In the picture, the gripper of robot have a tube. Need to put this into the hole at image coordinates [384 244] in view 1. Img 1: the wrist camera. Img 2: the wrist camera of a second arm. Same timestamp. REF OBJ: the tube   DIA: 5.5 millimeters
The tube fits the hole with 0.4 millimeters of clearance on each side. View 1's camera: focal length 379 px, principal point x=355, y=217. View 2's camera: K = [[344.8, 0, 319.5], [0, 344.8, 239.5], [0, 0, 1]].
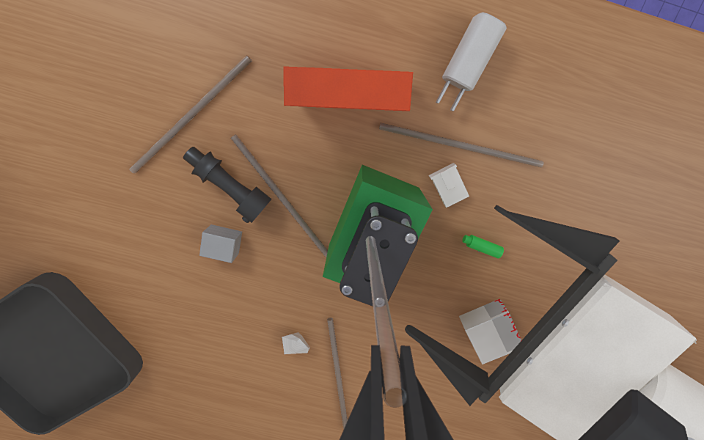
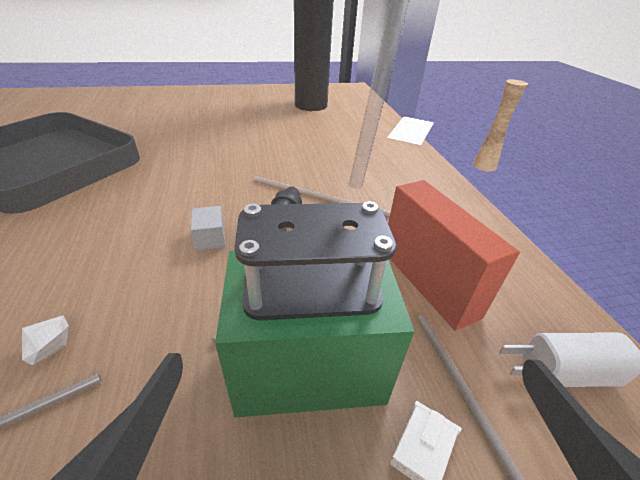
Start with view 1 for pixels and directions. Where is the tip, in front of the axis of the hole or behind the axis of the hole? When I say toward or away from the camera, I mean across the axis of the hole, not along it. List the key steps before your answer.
View 1: tip at x=370, y=240, hole at x=384, y=244
View 2: tip at x=355, y=185, hole at x=350, y=224
Let g be the gap along the axis, d the offset away from view 1's camera, and s the offset to the right in view 1
s ≈ -8.2 mm
In view 1 it looks -3.2 mm out along the axis: 0.38 g + 0.92 d + 0.04 s = -3.2
In view 2 it looks 15.7 mm out along the axis: 0.8 g - 0.41 d - 0.44 s = 15.7
Solving: g = 11.2 mm, d = -7.7 mm
Answer: In front
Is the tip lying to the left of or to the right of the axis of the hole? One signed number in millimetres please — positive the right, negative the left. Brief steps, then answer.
Tip at x=370, y=240, hole at x=384, y=244
Gap along the axis ≈ 11.1 mm
Pushed straight in, it lands at x=369, y=233
Its miss has a component of 13.3 px to the left
Scale that way ≈ 1.63 px/mm
Offset = 13.3 / 1.63 = 8.2 mm
Answer: -8.2
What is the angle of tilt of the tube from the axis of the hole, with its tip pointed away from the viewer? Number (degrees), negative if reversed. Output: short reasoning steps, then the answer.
Tip at x=370, y=240
50 mm back along its center line: x=375, y=269
If it were straight, that would be at x=373, y=281
The difference has a component of 10.8 px toward the viewer
At about 1.98 px/mm, that's 10.8 / 1.98 = 5.5 mm
Its back end leans asin(5.5 / 50) = 6° that way, so its tip points away from the viewer
Answer: +6
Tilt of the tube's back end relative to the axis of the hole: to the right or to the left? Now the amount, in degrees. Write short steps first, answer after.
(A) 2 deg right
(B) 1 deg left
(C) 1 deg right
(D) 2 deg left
Tip at x=370, y=240
50 mm back along its center line: x=375, y=269
If it were straight, that would be at x=373, y=281
The difference has a component of 3.2 px to the right
At about 2.19 px/mm, that's 3.2 / 2.19 = 1.5 mm
Its back end leans asin(1.5 / 50) = 2° that way, so its tip points to the left
Answer: A
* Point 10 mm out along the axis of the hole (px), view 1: x=385, y=250
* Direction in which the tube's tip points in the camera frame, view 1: [0.00, -0.20, 0.98]
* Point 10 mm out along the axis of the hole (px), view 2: x=353, y=203
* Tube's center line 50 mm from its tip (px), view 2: x=390, y=41
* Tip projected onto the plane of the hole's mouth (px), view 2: x=352, y=208
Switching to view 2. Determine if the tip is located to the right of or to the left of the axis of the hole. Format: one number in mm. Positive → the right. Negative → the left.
+0.1
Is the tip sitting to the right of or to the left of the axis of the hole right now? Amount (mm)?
Right, 0.1 mm
